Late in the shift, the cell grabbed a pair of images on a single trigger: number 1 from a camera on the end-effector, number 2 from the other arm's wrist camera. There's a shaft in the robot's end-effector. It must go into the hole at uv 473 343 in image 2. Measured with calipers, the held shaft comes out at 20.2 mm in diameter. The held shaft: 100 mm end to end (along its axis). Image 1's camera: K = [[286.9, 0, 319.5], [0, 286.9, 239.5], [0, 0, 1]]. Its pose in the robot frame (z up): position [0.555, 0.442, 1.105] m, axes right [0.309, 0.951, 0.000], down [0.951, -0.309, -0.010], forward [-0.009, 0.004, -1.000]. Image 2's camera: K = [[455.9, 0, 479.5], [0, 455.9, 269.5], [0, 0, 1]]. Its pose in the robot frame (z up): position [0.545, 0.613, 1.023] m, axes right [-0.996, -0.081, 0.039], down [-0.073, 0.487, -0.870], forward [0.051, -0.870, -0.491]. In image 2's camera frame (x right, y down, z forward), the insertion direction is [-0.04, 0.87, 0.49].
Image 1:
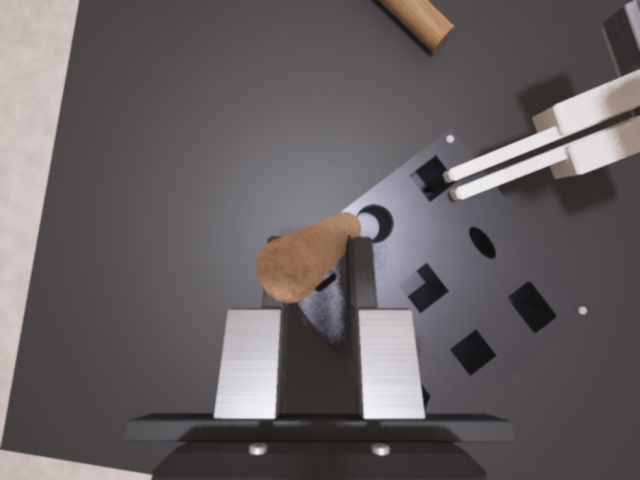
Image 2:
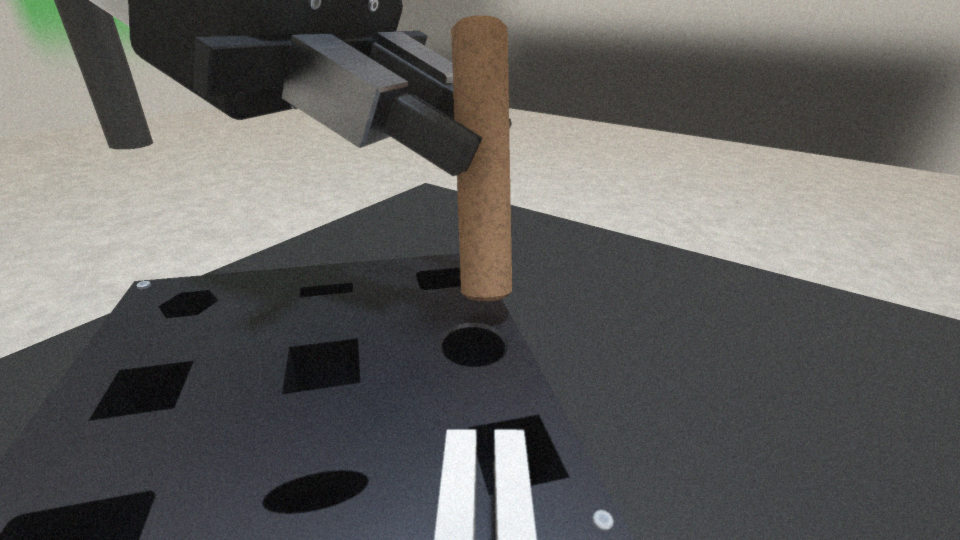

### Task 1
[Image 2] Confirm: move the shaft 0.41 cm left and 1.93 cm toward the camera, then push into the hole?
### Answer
Not yet. Tilt the shaft's back end 4 degrees right and 19 degrees toward the camera, pivoting on its leading end. Then make that move, and guide it straight in.
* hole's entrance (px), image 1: (374, 223)
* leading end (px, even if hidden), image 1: (345, 227)
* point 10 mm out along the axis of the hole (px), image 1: (377, 222)
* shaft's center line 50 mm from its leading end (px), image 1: (325, 242)
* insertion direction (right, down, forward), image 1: [0.00, 0.01, 1.00]
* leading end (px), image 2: (486, 295)
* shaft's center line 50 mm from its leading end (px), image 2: (483, 166)
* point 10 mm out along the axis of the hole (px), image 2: (474, 321)
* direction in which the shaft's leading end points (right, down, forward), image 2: [0.03, 0.98, 0.19]
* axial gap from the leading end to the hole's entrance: 0.87 cm
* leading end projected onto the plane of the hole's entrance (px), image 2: (485, 314)
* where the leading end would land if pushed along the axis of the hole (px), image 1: (344, 228)
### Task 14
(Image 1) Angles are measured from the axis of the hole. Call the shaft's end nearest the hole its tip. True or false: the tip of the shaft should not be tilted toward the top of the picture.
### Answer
True
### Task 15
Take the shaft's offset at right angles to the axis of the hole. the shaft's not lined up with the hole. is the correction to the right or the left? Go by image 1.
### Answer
to the right
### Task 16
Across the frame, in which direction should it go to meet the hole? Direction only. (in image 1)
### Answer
right
